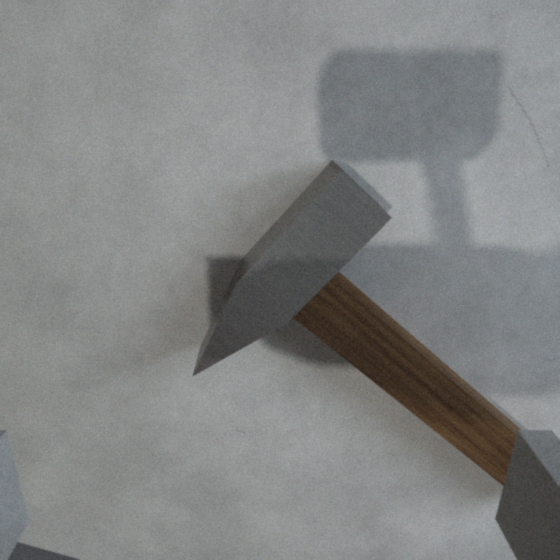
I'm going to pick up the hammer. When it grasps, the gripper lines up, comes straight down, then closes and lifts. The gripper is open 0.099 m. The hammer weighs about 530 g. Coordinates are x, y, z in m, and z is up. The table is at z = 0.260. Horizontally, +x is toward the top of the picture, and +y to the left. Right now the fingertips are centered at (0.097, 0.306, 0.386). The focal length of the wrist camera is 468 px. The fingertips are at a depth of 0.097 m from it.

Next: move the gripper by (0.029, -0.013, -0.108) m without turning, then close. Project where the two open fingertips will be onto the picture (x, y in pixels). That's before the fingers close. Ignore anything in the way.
(173, 209) and (422, 212)

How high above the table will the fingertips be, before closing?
0.018 m

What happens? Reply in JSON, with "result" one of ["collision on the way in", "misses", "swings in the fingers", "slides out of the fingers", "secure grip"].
{"result": "swings in the fingers"}
